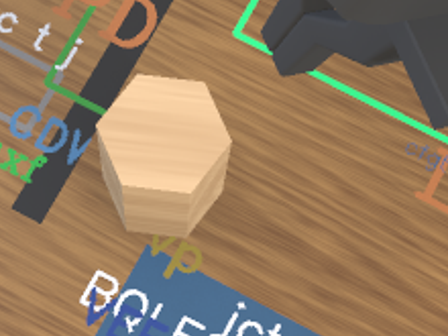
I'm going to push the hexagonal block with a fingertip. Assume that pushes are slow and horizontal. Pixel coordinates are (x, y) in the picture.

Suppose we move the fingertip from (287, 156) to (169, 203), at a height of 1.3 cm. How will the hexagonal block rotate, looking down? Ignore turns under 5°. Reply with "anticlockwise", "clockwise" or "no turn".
clockwise
